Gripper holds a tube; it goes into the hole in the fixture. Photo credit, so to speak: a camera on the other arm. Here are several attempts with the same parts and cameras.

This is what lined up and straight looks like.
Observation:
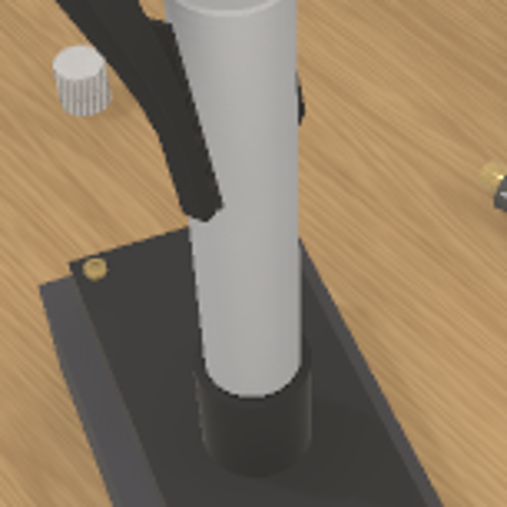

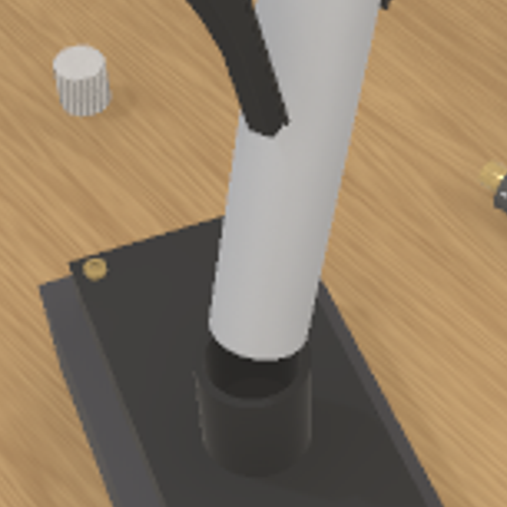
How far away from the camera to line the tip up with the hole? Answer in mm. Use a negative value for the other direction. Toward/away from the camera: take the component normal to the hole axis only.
1.3

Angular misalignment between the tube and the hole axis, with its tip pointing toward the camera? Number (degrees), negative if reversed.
11

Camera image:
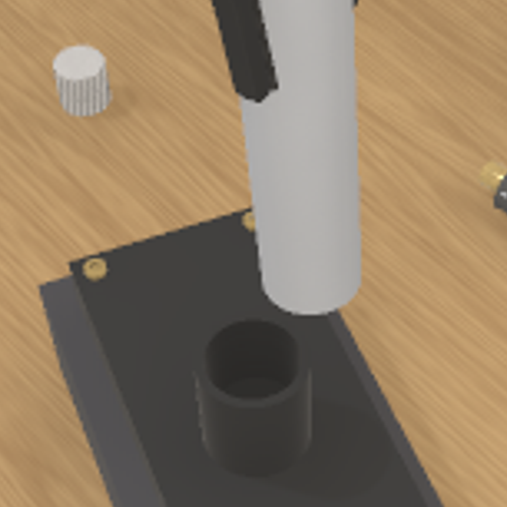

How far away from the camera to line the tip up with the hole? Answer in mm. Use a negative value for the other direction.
-5.6

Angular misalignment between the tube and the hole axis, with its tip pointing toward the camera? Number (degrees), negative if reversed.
2

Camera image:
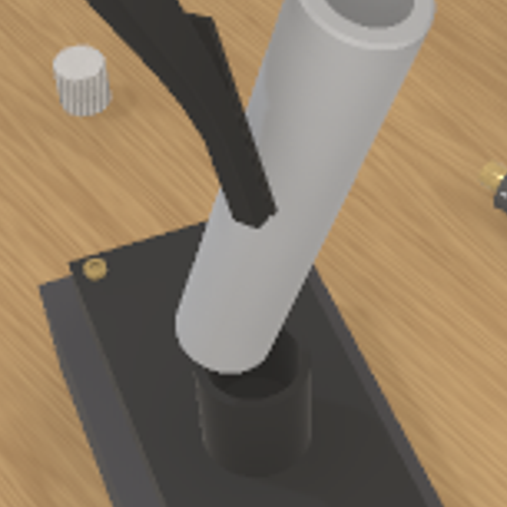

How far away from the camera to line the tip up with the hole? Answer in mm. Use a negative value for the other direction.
2.7

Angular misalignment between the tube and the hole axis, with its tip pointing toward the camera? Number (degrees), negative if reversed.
-10

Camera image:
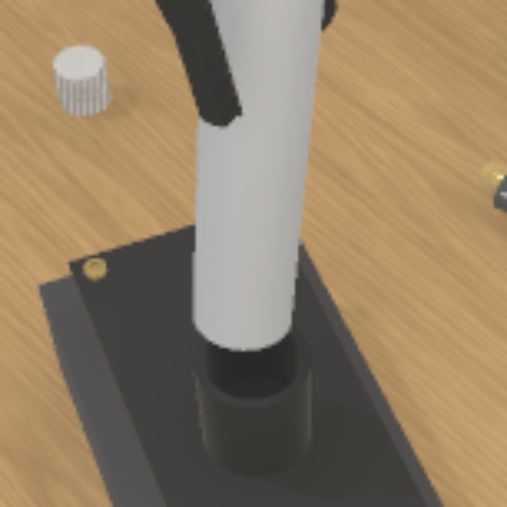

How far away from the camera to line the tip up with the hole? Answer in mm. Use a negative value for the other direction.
-2.1

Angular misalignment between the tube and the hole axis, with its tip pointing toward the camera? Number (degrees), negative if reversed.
9

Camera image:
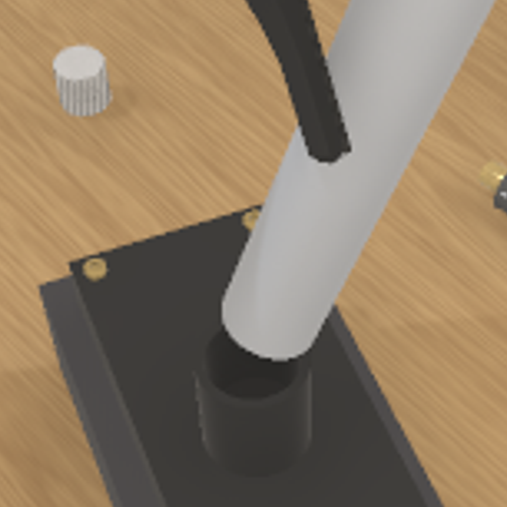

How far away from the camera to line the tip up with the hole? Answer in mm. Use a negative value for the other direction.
0.5

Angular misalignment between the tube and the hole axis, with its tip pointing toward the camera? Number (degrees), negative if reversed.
0

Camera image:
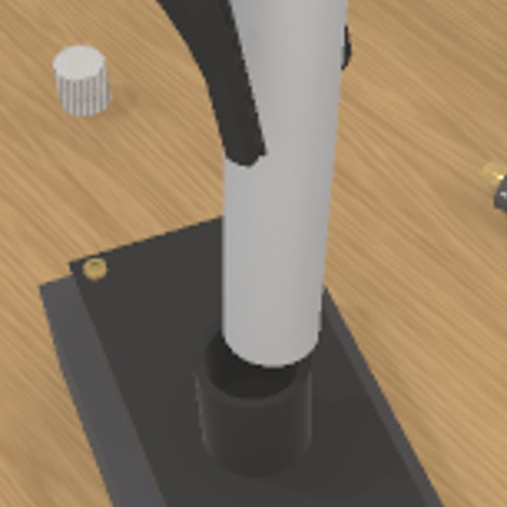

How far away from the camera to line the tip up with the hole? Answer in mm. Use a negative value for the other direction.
-4.9

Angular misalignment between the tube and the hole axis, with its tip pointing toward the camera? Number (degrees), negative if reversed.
5

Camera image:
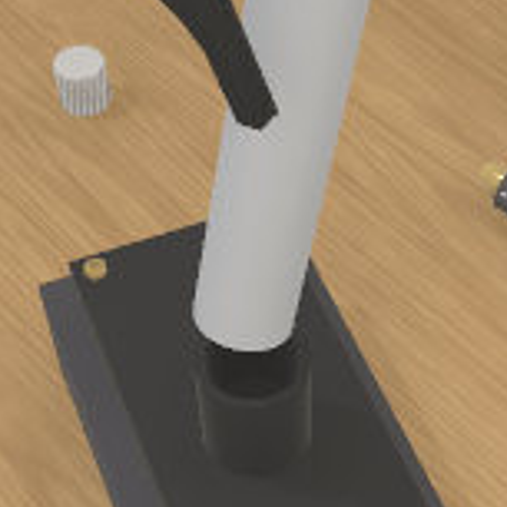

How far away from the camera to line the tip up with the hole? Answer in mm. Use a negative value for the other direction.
1.8

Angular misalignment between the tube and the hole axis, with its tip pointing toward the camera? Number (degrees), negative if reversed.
11
